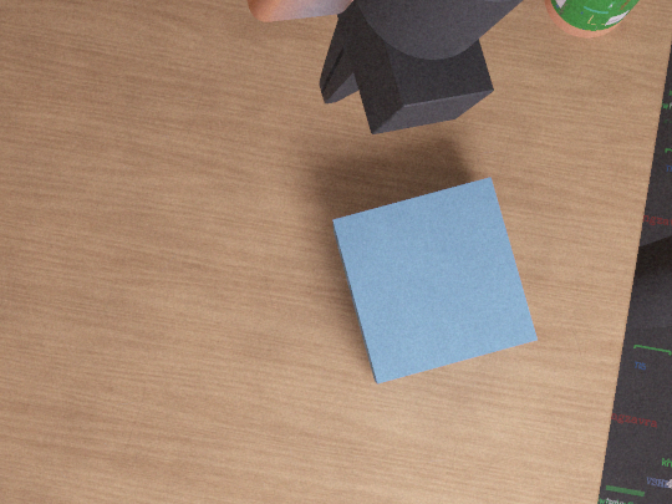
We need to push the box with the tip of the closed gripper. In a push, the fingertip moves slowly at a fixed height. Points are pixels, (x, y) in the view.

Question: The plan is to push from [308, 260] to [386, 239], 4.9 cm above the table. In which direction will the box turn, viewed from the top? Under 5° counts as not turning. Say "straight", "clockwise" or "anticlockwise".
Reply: clockwise
